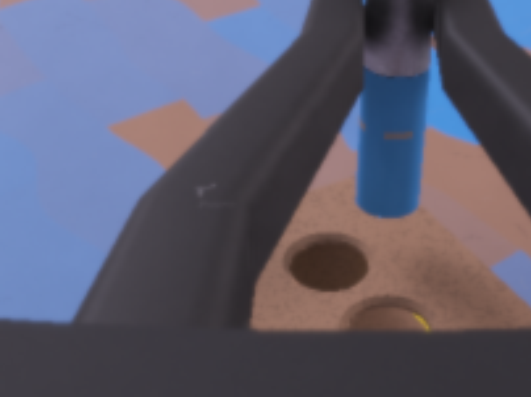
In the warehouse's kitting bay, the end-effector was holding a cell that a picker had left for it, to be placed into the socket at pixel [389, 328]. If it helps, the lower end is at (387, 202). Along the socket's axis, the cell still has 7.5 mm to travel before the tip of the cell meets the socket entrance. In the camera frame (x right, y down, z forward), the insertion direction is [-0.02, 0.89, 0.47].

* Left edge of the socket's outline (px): (345, 326)
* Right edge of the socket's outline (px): (432, 330)
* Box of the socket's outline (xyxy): [346, 299, 432, 359]
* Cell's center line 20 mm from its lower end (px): (394, 94)
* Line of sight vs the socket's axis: 46 deg
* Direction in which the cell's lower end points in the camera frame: [-0.04, 0.92, 0.39]
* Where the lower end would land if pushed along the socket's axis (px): (385, 237)

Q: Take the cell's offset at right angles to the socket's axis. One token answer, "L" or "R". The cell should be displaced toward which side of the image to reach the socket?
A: R

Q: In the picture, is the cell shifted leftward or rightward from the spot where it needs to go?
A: It's shifted leftward.

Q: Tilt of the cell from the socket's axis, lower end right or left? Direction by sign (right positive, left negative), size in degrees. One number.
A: -1

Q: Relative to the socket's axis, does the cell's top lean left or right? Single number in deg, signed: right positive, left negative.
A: +1

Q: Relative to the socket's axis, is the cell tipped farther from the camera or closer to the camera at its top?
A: Farther

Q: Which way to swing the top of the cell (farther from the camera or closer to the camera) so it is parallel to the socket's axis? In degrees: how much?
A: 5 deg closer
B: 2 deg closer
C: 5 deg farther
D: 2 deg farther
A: A

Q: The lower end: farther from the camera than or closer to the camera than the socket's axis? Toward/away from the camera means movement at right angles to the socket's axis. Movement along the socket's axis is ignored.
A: Farther

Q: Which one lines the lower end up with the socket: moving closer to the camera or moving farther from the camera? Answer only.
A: Closer
